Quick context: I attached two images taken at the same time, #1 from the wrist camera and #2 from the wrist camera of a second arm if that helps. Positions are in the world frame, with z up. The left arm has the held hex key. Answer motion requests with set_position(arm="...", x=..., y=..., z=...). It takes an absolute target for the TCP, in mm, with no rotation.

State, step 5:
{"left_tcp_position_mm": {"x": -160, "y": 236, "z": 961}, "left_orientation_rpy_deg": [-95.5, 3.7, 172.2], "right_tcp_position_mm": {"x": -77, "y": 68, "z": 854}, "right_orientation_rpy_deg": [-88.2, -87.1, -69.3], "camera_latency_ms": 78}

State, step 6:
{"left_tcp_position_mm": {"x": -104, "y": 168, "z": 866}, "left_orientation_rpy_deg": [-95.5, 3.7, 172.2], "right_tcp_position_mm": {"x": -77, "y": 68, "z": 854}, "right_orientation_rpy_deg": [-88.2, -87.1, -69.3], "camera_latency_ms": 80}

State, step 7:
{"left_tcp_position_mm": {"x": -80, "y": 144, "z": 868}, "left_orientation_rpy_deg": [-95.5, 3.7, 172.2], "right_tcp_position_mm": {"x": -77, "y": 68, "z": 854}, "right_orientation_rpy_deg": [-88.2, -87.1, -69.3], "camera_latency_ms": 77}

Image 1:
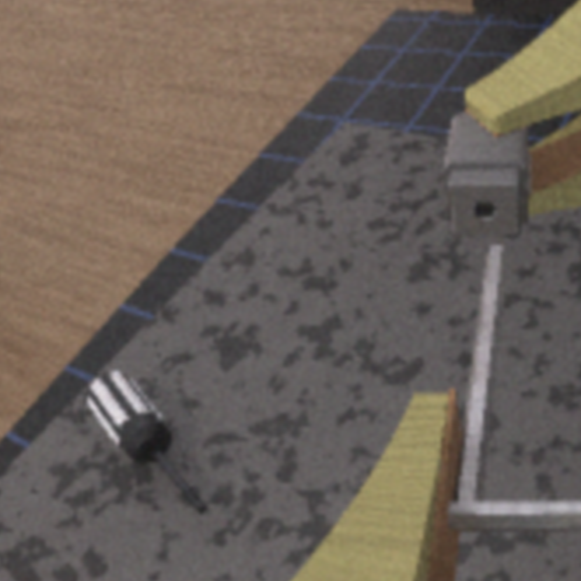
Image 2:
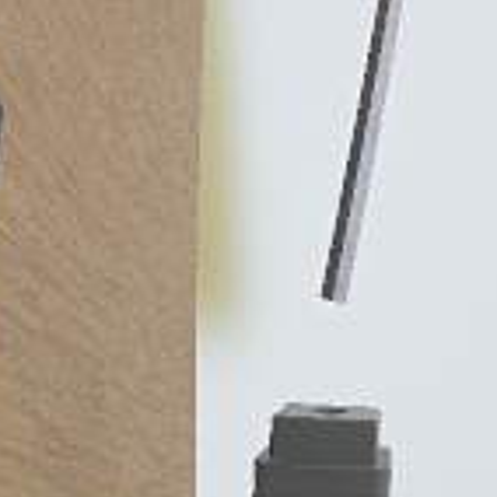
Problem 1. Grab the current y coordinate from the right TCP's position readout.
68 mm

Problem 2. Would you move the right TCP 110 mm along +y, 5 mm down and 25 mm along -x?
set_position(arm="right", x=-102, y=178, z=849)

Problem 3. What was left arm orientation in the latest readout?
[-95.5, 3.7, 172.2]
